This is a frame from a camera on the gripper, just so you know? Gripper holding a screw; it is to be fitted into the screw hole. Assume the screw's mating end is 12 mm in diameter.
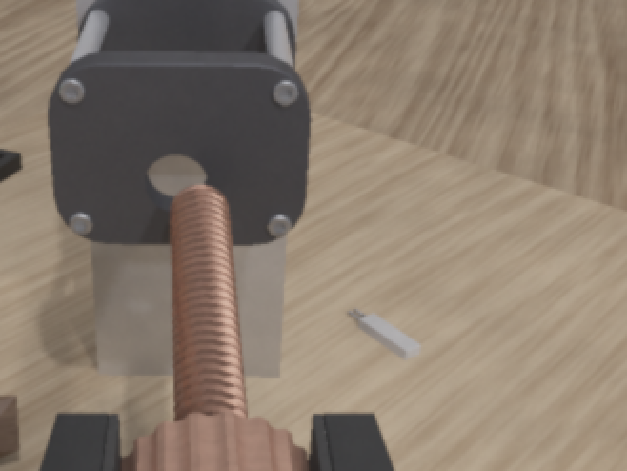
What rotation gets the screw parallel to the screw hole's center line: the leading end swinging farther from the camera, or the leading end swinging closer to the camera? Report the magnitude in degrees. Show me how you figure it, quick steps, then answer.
If it were straight, the screw would be seen about 27° from end-on
It's seen about 36° from end-on
Its rear end leans 36 - 27 = 9° farther from the camera, so its leading end points closer to the camera
Final answer: 9 degrees farther
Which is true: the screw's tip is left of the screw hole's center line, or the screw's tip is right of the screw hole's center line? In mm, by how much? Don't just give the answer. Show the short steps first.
Leading end at (199, 207), screw hole at (176, 184)
Gap along the axis ≈ 7.6 mm
Pushed straight in, it lands at (199, 191)
Its miss has a component of 24.1 px right
Scale that way ≈ 4.81 px/mm
Offset = 24.1 / 4.81 = 5.0 mm
Final answer: 5.0 mm right
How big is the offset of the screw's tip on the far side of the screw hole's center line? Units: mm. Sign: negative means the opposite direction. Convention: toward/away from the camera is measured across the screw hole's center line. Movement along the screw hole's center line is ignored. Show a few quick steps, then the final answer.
Leading end at (199, 207), screw hole at (176, 184)
Gap along the axis ≈ 7.6 mm
Pushed straight in, it lands at (199, 191)
Its miss has a component of 5.2 px farther from the camera
Scale that way ≈ 4.36 px/mm
Offset = 5.2 / 4.36 = 1.2 mm
Final answer: +1.2
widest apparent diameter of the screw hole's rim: 63 px
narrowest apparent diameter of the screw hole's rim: 57 px
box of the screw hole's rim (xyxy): [145, 155, 207, 211]
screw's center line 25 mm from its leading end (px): (203, 287)
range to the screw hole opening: 21.0 cm
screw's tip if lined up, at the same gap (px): (174, 200)
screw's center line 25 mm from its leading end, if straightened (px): (196, 269)
